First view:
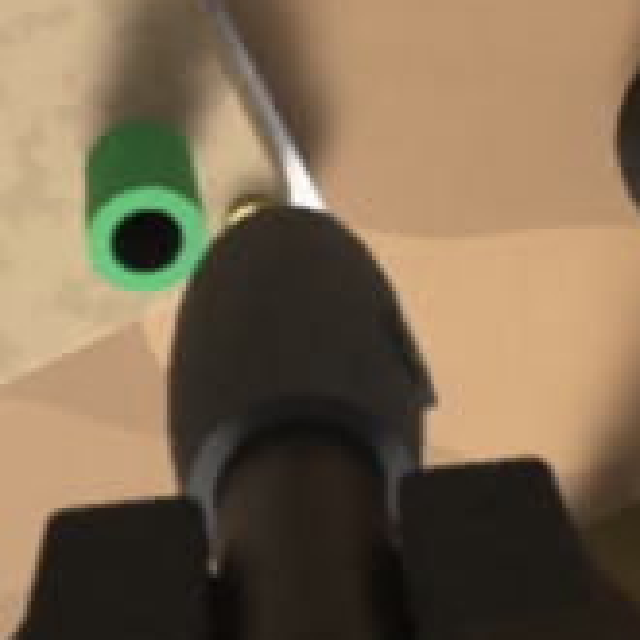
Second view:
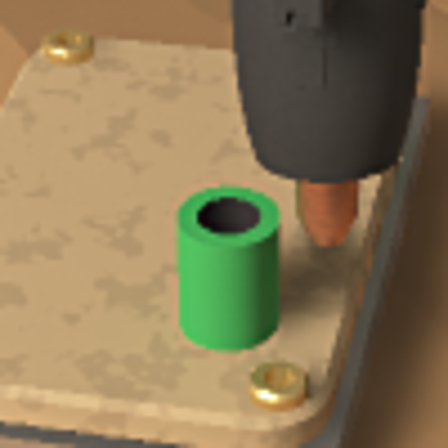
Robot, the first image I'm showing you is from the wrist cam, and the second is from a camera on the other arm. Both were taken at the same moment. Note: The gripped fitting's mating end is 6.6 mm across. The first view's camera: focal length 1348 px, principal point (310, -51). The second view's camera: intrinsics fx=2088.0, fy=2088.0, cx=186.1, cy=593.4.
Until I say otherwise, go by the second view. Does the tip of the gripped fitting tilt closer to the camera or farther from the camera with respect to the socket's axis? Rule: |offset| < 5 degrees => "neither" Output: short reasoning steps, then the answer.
If it were straight, the gripped fitting would be seen about 55° from end-on
It's seen about 64° from end-on
Its tail end leans 64 - 55 = 9° farther from the camera, so its tip points closer to the camera
=> closer

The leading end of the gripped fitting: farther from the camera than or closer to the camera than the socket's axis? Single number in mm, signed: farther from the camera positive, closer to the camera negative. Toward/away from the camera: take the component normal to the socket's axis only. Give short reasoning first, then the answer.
The second view: tip at (327, 238), socket at (228, 216)
The first view: tip at (281, 237), socket at (147, 241)
Let g be the gap along the axis, d the offset away from the second view's camera, and s the offset to the right in the second view
s ≈ 10.4 mm
In the second view it looks -2.3 mm out along the axis: 0.82 g + 0.57 d - 0.02 s = -2.3
In the first view it looks 1.4 mm out along the axis: 0.52 g - 0.73 d - 0.43 s = 1.4
Solving: g = 2.0 mm, d = -6.6 mm
=> -6.6

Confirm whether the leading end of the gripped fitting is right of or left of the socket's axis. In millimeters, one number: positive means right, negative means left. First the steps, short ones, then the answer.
Tip at (327, 238), socket at (228, 216)
Gap along the axis ≈ 2.0 mm
Pushed straight in, it lands at (326, 253)
Its miss has a component of 98.4 px right
Scale that way ≈ 9.44 px/mm
Offset = 98.4 / 9.44 = 10.4 mm
=> 10.4
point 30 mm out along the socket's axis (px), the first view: (171, 460)
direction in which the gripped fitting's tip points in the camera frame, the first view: [-0.05, -0.21, 0.98]
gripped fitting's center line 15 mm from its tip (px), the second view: (327, 100)
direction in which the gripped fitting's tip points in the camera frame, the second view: [0.04, 0.82, 0.58]
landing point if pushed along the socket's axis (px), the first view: (278, 227)

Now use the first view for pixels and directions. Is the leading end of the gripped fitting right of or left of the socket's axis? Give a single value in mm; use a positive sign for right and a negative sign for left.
12.3
